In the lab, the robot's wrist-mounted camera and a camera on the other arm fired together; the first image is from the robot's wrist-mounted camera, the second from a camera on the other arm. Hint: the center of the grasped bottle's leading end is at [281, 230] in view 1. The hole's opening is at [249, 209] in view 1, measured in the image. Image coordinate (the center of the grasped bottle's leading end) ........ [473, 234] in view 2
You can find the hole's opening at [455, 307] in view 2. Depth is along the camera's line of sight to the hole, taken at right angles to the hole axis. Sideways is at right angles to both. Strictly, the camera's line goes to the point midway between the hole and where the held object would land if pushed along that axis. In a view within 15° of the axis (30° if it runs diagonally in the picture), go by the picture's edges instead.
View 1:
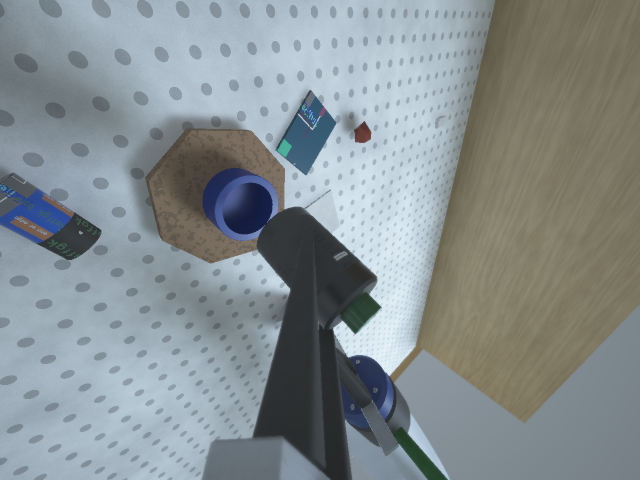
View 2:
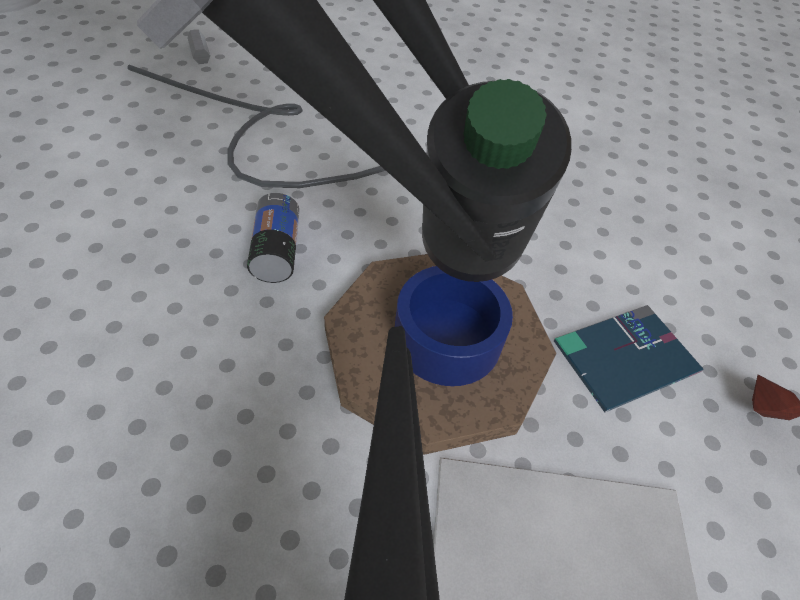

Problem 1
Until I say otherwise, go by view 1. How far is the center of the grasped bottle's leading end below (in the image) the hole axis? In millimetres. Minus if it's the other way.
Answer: -0.6
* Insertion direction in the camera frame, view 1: [-0.64, -0.39, 0.66]
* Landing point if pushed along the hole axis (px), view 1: [248, 208]
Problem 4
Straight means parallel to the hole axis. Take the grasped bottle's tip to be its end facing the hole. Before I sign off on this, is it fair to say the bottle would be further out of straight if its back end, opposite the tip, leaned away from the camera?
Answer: Yes
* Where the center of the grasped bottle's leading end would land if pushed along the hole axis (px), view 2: [455, 306]
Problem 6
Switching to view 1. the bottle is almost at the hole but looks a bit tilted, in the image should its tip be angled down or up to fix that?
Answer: its tip should be angled down.
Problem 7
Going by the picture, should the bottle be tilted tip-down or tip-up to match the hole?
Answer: tip-down
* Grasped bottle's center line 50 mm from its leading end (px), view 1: [330, 280]
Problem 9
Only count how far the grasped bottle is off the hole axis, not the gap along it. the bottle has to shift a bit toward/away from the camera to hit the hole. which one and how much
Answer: away, 0.9 mm
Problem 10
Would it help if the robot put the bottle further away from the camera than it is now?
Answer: Yes
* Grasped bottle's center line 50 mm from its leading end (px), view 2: [490, 172]
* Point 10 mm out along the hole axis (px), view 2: [458, 295]
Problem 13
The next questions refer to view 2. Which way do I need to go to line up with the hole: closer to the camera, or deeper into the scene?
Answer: Closer to the camera.
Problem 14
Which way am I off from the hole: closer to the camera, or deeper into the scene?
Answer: Deeper into the scene.
